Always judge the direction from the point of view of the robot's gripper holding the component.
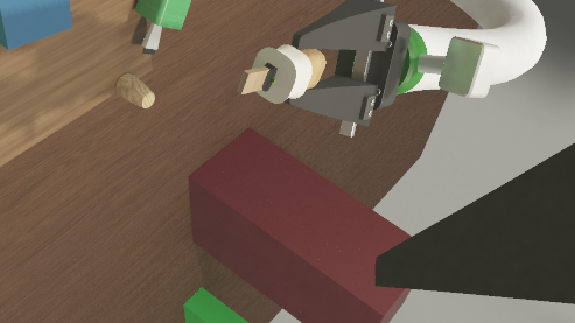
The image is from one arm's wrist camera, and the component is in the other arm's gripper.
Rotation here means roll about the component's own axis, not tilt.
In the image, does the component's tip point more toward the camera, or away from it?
Toward

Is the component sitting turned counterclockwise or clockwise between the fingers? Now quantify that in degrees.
Counterclockwise, 16°

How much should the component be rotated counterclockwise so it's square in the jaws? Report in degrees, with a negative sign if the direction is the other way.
-16
